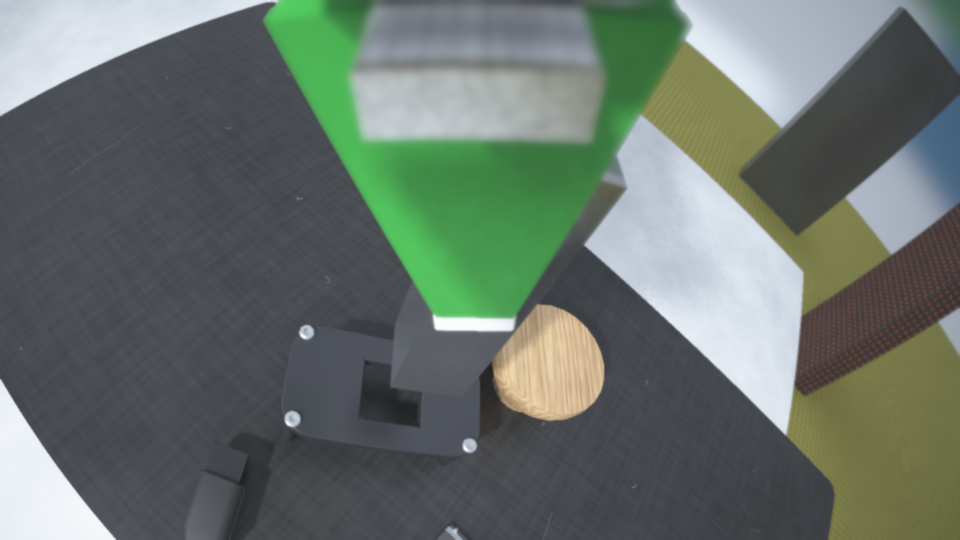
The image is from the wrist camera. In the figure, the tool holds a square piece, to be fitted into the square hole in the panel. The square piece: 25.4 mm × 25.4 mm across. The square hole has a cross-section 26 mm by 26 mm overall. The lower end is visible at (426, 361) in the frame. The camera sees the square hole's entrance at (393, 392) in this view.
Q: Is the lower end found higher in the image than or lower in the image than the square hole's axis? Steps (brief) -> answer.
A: Lower end at (426, 361), square hole at (393, 392)
Gap along the axis ≈ 39.6 mm
Pushed straight in, it lands at (397, 395)
Its miss has a component of 2.0 px toward the bottom of the picture
Scale that way ≈ 2.2 px/mm
Offset = 2.0 / 2.2 = 0.9 mm
Final answer: lower

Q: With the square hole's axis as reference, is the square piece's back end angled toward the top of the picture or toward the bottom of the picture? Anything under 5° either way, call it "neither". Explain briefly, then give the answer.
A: Lower end at (426, 361)
20 mm back along its center line: (442, 334)
If it were straight, that would be at (446, 338)
The difference has a component of 3.1 px toward the top of the picture
At about 2.76 px/mm, that's 3.1 / 2.76 = 1.1 mm
Its back end leans asin(1.1 / 20) = 3° that way, so its lower end points toward the bottom of the picture
Final answer: neither

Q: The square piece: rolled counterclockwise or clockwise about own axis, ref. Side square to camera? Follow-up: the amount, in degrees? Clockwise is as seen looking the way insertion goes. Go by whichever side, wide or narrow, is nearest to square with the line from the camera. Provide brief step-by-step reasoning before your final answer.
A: Across its lower end, its midline runs from (395, 356) to (457, 365)
Square to the camera, that would run from (399, 344) to (454, 377)
So it's rolled about 25° counterclockwise
Final answer: 25° counterclockwise

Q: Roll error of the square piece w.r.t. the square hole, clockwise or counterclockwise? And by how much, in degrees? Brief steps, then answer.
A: Across its lower end, its midline runs from (395, 356) to (457, 365)
Matched to the square hole, that would run from (395, 356) to (457, 365)
So it's rolled about 0°
Final answer: 0°

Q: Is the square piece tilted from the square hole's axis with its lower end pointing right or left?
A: right

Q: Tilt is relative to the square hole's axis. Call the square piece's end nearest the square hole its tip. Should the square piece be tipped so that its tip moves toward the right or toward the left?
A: Its tip should move toward the left.

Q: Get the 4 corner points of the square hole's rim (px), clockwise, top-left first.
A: (366, 359), (423, 369), (420, 426), (360, 416)

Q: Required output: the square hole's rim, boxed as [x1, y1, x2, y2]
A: [360, 359, 423, 426]

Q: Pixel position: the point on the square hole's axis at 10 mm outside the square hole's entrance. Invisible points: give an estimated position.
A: (399, 385)

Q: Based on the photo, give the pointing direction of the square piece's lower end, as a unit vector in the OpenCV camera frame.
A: [-0.33, 0.58, 0.75]

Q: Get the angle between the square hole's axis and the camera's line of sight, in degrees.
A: 24

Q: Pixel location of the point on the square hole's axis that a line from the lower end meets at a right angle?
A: (421, 357)

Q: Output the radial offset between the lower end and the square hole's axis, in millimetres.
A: 2.2
